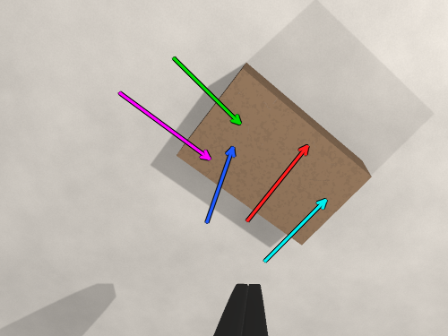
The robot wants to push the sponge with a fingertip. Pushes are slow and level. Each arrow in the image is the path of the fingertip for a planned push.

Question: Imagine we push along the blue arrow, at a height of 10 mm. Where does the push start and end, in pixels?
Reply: From (207, 222) to (232, 148)

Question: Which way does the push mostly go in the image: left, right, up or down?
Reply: up

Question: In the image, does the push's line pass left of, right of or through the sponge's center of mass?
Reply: Left of it

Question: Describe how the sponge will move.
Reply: It slides, and turns clockwise by about 25° (seen from above).
